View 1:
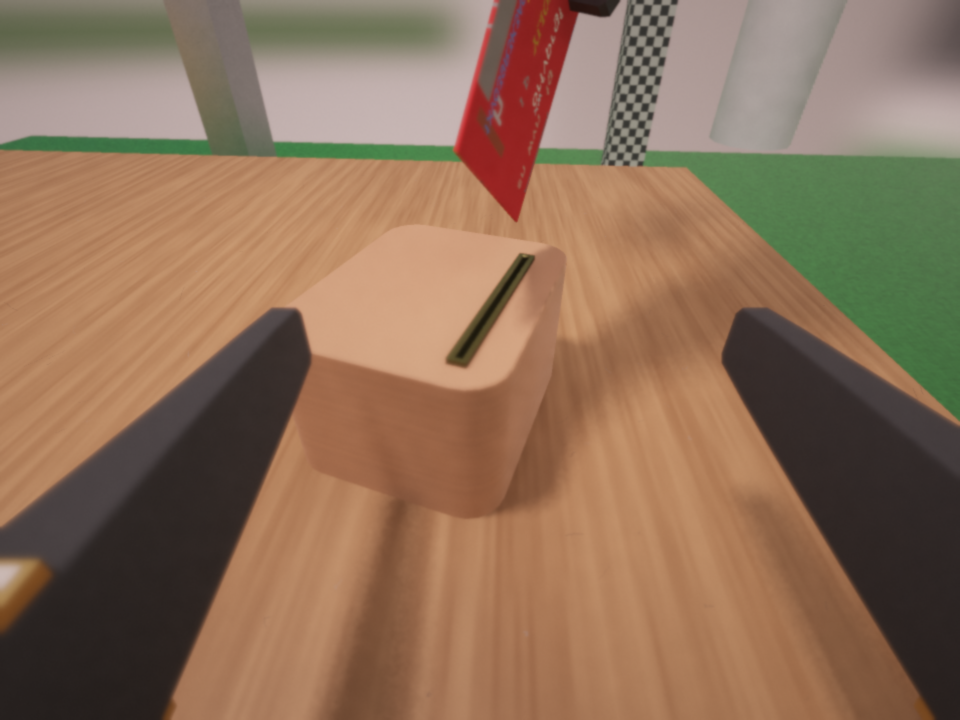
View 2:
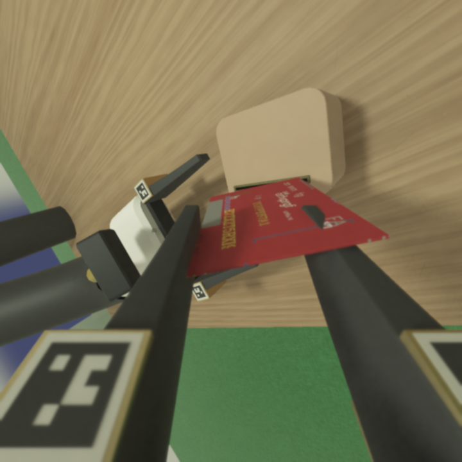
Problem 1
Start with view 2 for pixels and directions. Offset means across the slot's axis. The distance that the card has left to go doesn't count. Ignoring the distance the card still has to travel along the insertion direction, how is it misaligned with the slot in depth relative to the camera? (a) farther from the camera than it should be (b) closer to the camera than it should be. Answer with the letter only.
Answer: b
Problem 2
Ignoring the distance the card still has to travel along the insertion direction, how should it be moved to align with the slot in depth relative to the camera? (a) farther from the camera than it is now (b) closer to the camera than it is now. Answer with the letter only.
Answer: a
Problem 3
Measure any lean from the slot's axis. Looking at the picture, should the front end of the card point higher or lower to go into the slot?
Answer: lower
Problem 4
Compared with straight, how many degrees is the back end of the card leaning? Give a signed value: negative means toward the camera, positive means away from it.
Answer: -30°
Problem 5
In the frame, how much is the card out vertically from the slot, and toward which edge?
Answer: 2.2 mm, toward the top edge
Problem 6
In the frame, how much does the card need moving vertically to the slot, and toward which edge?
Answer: 2.2 mm, toward the bottom edge
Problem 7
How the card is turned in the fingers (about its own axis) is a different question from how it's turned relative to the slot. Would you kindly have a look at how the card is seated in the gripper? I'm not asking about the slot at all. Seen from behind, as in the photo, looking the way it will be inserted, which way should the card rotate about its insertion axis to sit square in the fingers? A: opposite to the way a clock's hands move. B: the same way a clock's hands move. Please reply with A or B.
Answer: B
